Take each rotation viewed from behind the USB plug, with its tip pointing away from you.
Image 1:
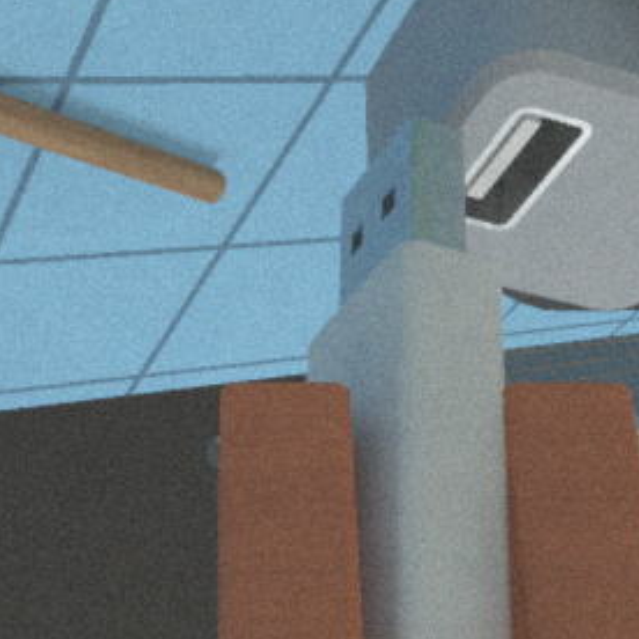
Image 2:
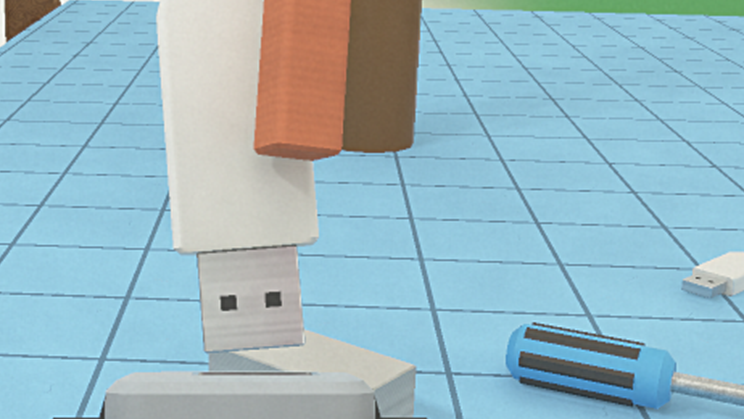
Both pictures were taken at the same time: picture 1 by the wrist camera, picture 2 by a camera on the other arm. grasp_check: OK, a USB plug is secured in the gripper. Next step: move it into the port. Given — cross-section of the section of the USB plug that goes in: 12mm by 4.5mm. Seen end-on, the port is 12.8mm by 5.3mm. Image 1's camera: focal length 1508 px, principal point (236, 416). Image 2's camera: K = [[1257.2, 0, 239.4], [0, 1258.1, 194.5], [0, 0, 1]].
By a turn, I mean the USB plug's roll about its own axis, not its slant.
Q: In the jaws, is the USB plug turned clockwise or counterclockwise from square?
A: Clockwise
